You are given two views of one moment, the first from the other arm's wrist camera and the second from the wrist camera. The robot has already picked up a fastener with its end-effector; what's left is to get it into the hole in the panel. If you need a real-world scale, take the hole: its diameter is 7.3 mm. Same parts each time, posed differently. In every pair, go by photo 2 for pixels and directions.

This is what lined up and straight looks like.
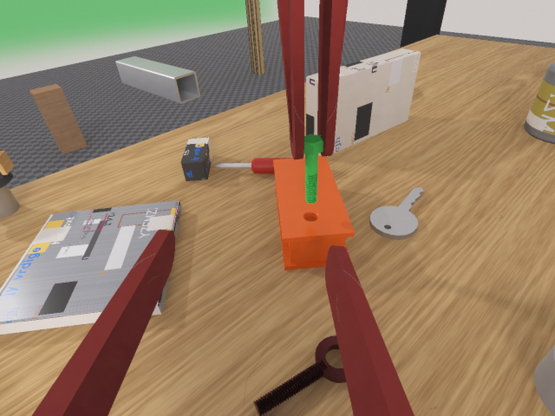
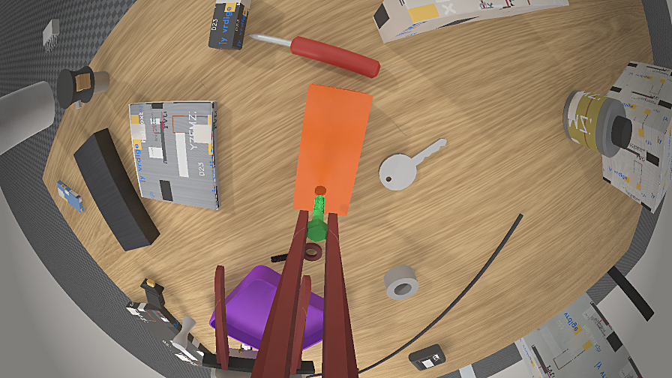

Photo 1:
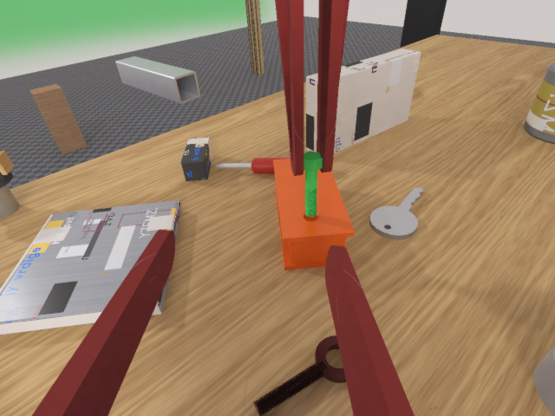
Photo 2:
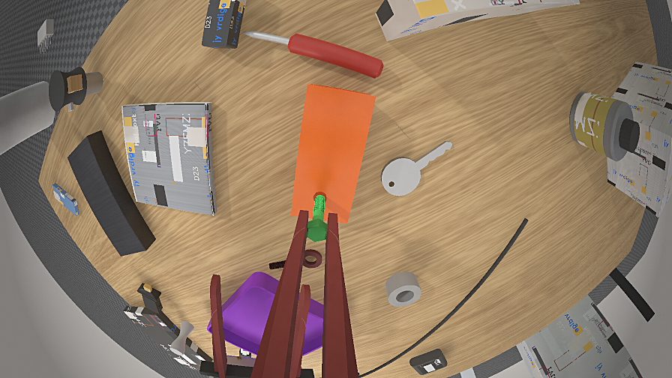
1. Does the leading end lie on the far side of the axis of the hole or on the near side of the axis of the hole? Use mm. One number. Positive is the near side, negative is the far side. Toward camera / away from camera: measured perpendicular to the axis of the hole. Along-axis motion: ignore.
0.1
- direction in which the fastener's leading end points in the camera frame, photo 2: [-0.01, -0.43, 0.90]

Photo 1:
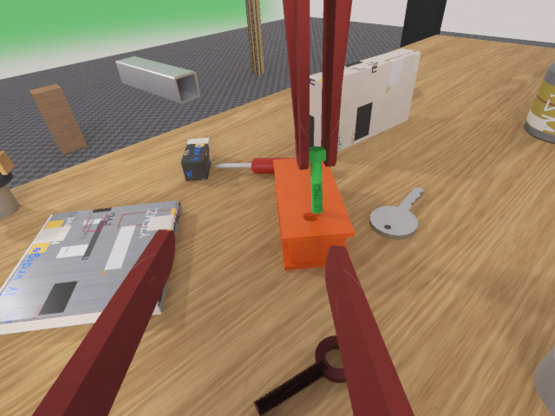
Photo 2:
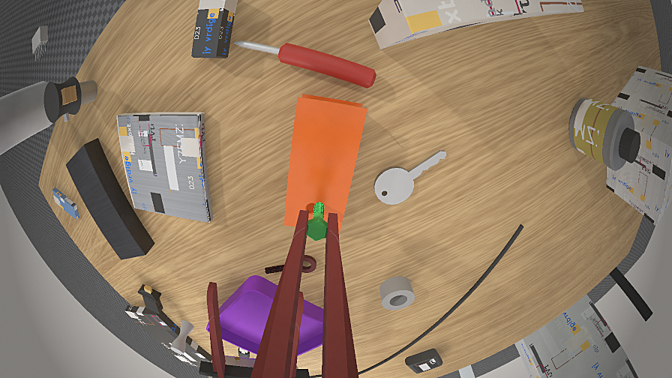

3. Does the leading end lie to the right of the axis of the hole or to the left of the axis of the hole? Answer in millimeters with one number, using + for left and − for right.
-4.0

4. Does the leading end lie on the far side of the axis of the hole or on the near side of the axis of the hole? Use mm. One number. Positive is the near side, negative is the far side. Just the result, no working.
2.7
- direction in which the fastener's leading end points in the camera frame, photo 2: [-0.03, -0.27, 0.96]
